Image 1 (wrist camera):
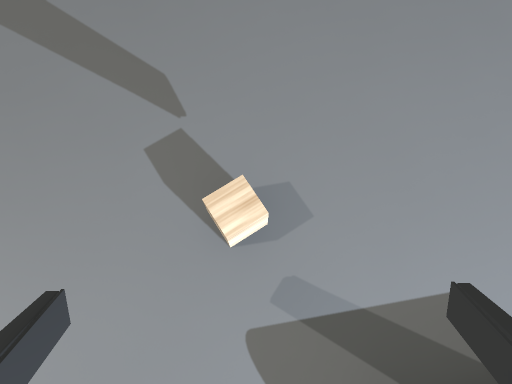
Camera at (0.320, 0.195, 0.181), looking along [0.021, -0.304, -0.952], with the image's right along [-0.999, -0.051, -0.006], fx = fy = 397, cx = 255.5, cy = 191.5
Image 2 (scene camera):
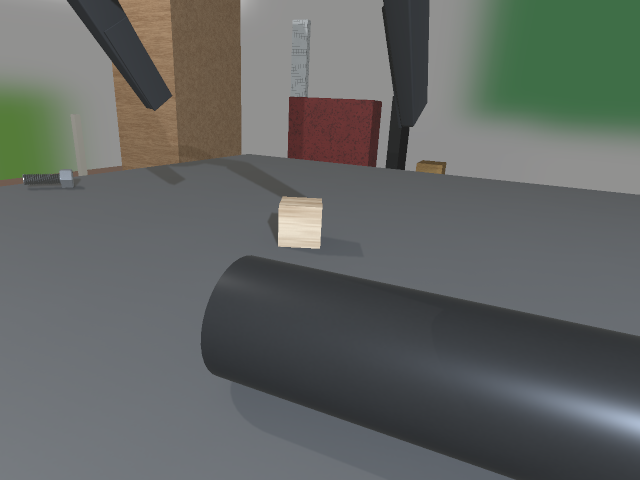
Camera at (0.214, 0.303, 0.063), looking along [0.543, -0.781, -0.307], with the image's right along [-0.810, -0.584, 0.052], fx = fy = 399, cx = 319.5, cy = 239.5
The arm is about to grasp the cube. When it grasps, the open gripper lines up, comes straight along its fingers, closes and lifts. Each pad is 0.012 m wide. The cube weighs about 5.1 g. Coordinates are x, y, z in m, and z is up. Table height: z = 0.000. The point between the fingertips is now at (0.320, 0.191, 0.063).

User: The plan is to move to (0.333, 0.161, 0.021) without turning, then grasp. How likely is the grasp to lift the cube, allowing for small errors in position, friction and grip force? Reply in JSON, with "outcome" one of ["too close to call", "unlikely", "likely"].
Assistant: {"outcome": "unlikely"}

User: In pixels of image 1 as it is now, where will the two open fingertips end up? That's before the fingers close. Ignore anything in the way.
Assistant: (97, 233) and (363, 228)

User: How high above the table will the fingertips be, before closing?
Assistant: 0.021 m
